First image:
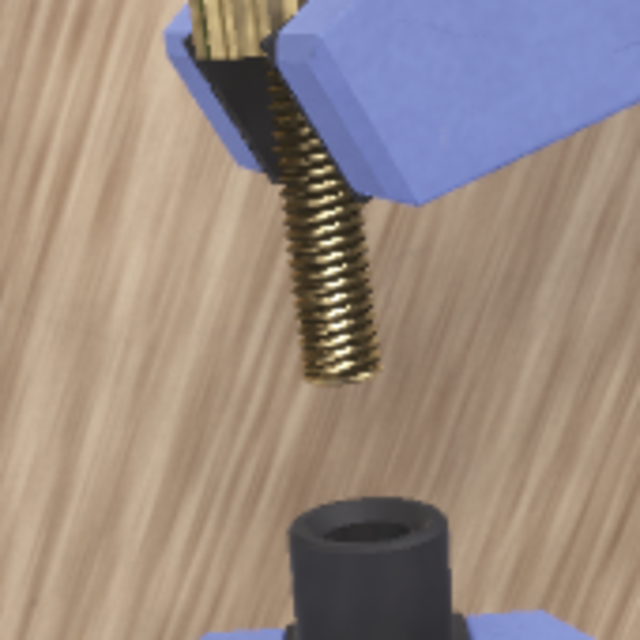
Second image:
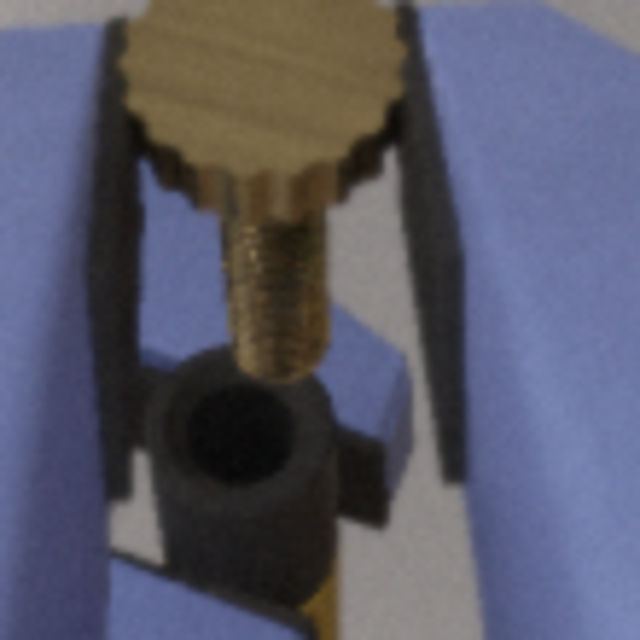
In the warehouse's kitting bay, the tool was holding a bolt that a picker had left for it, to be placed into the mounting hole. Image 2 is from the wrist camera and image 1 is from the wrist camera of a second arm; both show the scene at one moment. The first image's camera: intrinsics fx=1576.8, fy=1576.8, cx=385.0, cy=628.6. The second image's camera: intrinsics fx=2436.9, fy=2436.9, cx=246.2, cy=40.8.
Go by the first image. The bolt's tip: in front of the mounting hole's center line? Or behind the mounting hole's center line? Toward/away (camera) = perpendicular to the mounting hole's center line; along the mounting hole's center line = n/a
Behind

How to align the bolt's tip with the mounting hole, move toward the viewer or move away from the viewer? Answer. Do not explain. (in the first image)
Toward
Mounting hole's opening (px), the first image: (367, 520)
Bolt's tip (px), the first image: (342, 375)
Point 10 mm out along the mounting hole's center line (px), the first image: (358, 387)
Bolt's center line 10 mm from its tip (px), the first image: (325, 236)
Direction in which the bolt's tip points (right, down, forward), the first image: [0.10, 0.91, 0.41]
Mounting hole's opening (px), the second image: (240, 424)
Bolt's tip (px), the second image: (280, 341)
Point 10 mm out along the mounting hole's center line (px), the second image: (233, 346)
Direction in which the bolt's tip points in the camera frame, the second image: [0.04, 0.62, 0.78]
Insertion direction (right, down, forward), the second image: [0.04, 0.58, 0.81]
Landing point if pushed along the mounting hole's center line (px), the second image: (284, 422)
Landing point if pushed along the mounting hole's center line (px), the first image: (352, 510)
